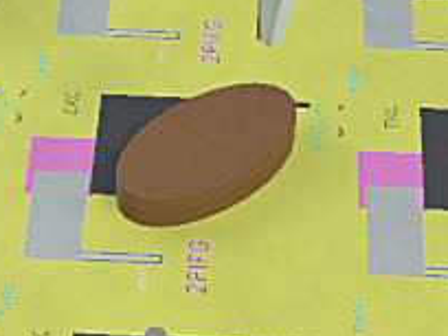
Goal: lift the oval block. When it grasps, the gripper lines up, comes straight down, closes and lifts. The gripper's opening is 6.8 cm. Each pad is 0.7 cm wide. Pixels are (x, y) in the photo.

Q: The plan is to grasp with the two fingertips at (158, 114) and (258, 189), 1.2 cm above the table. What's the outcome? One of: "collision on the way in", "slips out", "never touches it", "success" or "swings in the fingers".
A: success
